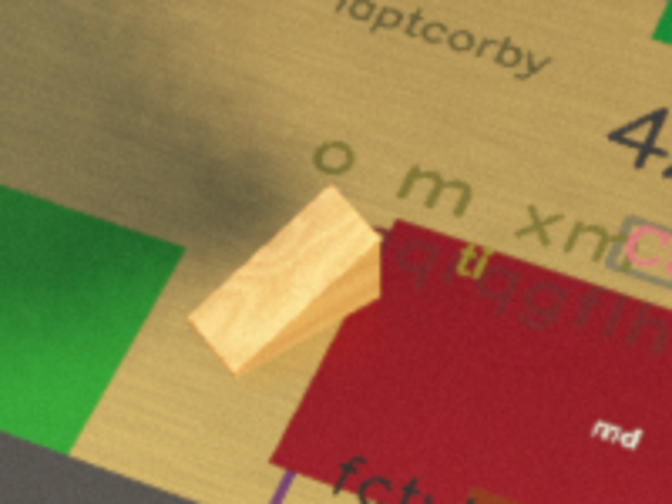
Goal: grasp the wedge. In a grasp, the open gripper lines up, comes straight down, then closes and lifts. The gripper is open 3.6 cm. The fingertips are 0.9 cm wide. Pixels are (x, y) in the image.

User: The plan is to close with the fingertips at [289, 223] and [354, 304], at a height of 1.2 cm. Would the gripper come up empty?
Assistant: No.
